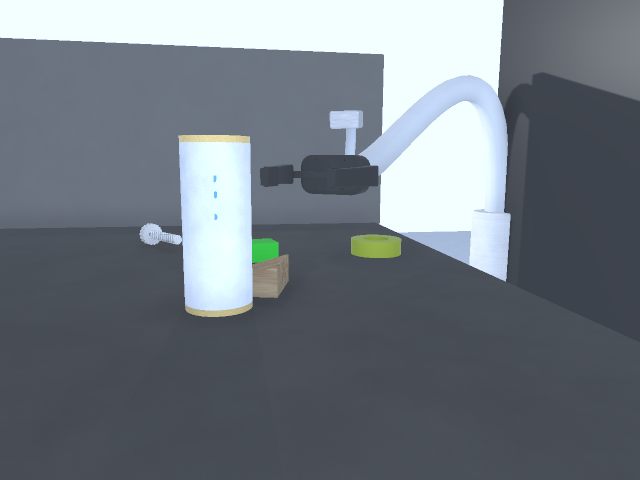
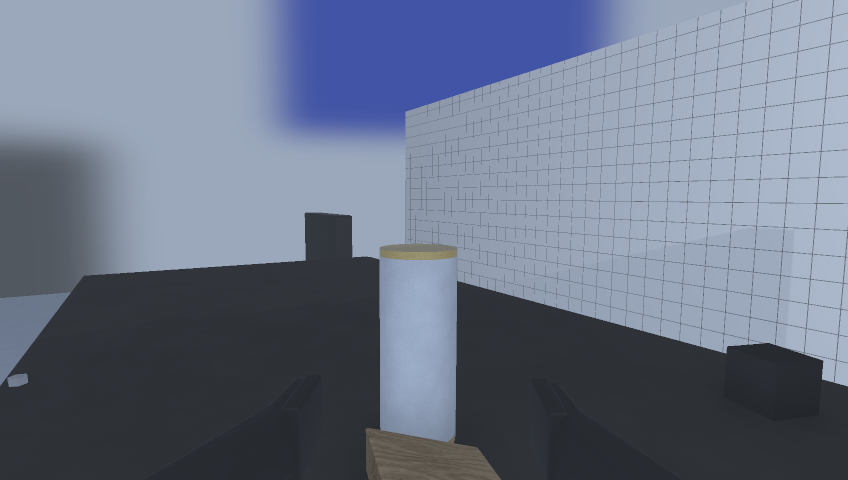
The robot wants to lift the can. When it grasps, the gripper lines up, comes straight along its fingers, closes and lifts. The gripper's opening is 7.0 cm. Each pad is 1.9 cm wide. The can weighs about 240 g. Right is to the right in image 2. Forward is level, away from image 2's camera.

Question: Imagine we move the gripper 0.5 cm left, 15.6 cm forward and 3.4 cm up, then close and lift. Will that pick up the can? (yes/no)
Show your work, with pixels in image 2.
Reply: Open fingertips: (366, 251) and (470, 252)
Their height above the table: 13.2 cm
Way in: clear.
The fingers overlap it by 2.1 cm from their tips.
Width at the pads: 5.0 cm
Once gripped, the pads press on it about 15° from head-on.
Weight: about 240 g
Center of mass: (418, 343)
The pads can hold that.
Answer: yes
